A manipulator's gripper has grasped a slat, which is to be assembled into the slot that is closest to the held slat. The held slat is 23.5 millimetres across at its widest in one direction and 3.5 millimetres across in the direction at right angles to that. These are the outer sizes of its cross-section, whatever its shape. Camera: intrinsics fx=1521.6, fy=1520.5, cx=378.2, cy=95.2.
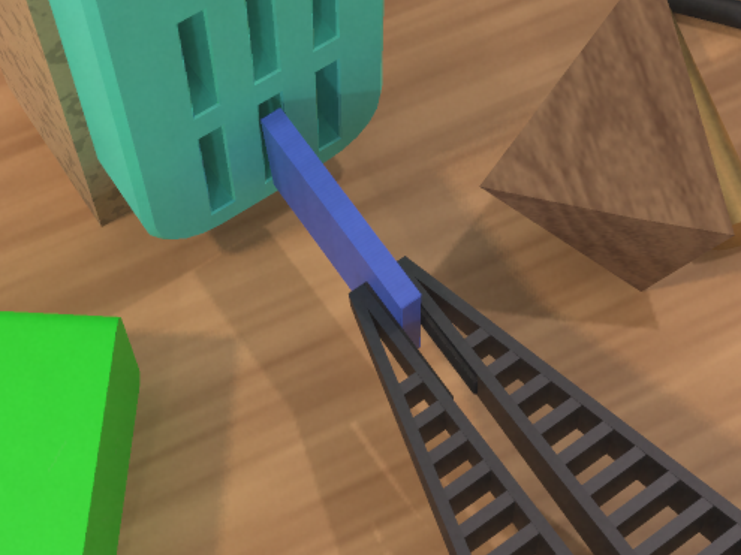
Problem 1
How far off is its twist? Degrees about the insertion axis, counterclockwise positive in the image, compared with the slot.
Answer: +3.5
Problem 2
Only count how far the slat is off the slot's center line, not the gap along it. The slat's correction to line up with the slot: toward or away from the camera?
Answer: Toward
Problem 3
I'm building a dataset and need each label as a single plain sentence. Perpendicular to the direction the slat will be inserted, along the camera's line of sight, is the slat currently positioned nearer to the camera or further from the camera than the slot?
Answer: It is positioned further from the camera.
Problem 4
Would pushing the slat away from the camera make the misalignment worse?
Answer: Yes
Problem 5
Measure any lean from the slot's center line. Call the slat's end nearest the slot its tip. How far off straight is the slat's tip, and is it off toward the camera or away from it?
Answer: 2.1°, toward the camera
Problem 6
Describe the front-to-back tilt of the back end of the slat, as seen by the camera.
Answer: Leaning away from the camera
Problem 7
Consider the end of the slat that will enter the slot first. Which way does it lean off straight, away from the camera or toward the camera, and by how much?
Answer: Toward the camera, 2.1°
